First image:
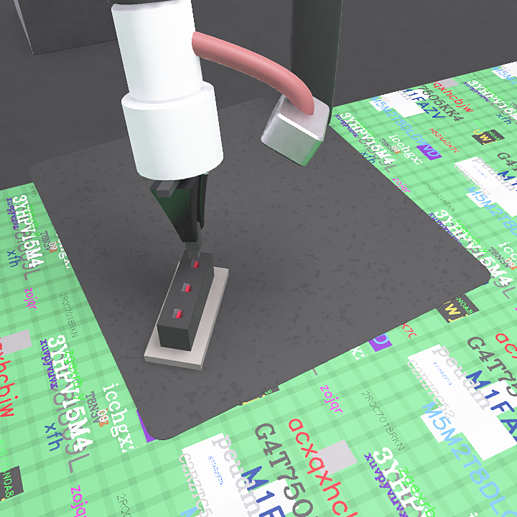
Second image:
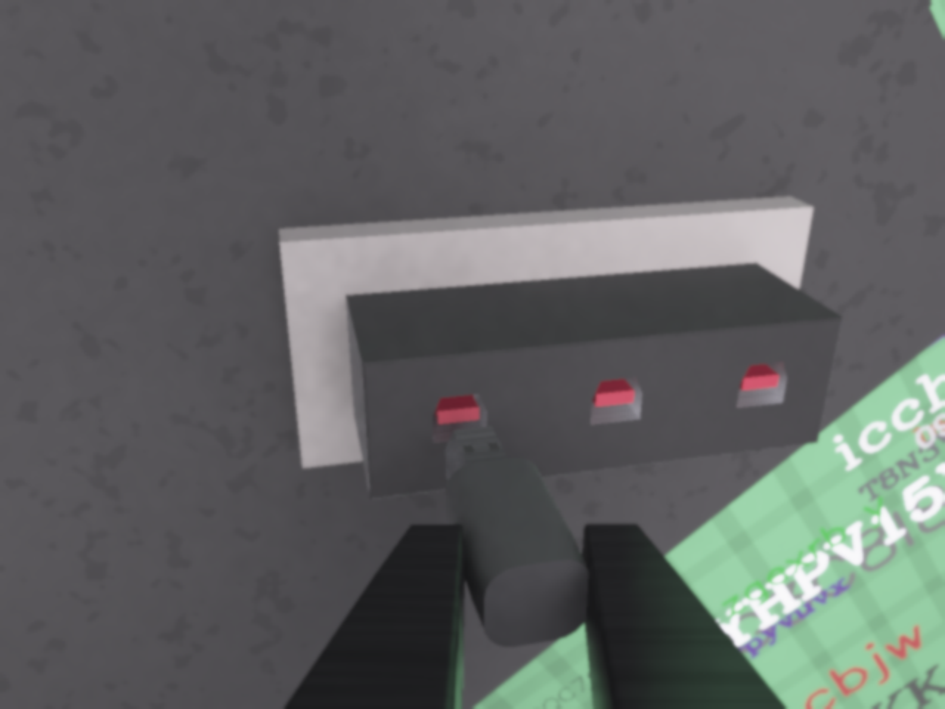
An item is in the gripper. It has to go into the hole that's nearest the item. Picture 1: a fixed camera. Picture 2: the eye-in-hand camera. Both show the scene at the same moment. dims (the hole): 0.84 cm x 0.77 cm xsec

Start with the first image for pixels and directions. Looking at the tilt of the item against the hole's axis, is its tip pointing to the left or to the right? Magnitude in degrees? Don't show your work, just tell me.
0°
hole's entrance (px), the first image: [195, 264]
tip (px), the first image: [194, 256]
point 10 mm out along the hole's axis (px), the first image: [194, 255]
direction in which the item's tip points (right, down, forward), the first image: [-0.01, 0.68, 0.73]
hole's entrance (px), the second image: [459, 418]
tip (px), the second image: [472, 449]
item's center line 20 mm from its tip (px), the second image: [507, 532]
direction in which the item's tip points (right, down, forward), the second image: [-0.22, -0.42, 0.88]
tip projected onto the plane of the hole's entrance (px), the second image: [459, 419]
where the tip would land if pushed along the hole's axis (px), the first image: [195, 264]
